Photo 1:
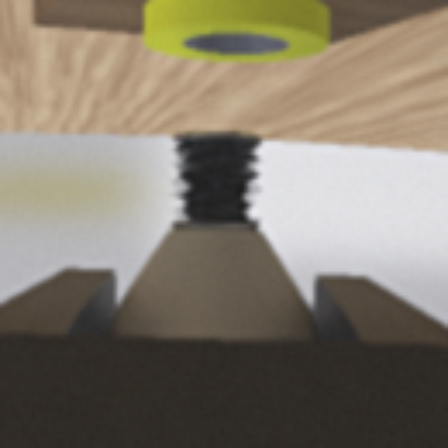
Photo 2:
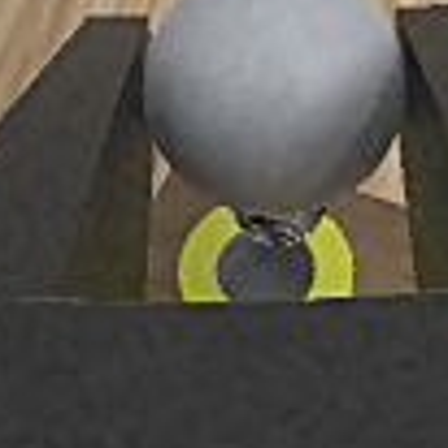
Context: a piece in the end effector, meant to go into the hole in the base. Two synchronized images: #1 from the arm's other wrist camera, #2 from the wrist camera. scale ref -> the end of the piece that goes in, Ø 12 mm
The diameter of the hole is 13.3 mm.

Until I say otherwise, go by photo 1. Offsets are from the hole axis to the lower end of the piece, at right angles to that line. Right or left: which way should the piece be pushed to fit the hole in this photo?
It should be pushed to the right.

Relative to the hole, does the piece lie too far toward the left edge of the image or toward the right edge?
It lies too far toward the left edge.

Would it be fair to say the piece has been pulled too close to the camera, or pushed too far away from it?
pushed

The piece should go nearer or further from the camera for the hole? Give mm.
Nearer, 3.9 mm.
